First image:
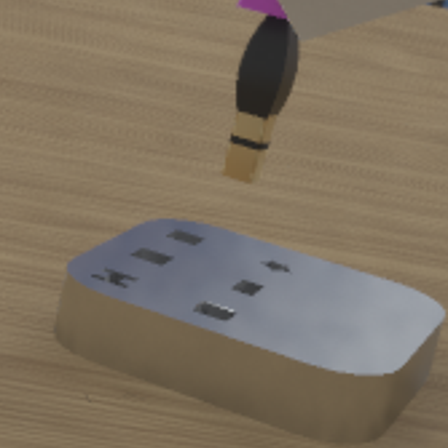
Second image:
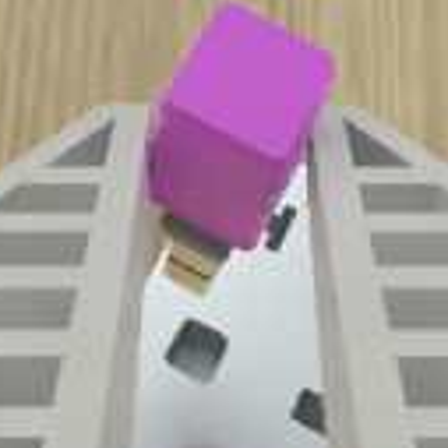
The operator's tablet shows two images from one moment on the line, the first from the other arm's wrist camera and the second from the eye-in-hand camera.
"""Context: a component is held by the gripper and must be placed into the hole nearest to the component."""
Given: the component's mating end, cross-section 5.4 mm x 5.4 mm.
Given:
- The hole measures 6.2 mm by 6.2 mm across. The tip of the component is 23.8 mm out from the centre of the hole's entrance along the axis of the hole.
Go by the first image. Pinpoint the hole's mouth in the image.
(214,311)

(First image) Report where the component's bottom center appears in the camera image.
(240,178)

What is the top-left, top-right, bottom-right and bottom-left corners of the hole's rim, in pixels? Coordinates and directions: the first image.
(191,309), (204,301), (237,312), (225,321)

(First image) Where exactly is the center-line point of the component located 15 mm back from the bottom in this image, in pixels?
(263,89)

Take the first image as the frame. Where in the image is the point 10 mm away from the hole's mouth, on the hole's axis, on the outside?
(227,255)

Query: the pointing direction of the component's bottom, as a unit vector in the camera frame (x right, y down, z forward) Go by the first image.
[-0.23, 0.96, 0.18]

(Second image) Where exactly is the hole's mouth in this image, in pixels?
(197,349)

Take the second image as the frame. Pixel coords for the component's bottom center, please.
(193,266)

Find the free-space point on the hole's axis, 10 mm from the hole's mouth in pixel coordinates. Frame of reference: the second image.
(198,320)

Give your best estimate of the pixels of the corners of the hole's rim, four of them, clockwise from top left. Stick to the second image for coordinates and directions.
(186,315), (231,339), (207,384), (162,360)

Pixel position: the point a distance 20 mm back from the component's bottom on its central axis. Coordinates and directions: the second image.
(214,199)

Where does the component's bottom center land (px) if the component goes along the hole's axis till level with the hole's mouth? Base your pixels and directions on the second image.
(189,341)

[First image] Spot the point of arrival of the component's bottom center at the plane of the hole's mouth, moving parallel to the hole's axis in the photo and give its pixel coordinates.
(209,312)

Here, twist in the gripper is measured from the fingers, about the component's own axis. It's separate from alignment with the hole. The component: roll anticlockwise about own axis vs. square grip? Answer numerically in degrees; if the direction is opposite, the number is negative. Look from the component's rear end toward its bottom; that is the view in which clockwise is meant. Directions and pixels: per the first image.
-27

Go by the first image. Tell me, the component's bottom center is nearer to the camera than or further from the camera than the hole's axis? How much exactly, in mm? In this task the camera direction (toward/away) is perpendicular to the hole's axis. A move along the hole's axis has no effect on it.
1.1 mm nearer

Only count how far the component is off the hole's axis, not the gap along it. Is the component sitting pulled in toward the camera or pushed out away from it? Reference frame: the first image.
Pulled in toward the camera, 1.1 mm.

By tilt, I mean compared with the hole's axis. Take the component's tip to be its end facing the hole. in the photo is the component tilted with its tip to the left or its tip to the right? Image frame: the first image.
left

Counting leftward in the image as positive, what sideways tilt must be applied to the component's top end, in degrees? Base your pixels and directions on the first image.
2°

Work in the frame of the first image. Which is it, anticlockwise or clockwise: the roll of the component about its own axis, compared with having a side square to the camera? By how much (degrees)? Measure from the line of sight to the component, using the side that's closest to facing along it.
Unclear from this view: somewhere between 32 deg clockwise and 5 deg anticlockwise. A closer look or another angle would help.

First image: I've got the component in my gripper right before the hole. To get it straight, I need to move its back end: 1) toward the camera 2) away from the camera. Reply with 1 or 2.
1

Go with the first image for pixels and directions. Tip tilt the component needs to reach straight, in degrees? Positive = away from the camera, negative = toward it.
+5°

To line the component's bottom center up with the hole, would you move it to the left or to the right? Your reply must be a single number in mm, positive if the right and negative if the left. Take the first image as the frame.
0.8

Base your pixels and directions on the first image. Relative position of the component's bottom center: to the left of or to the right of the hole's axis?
left
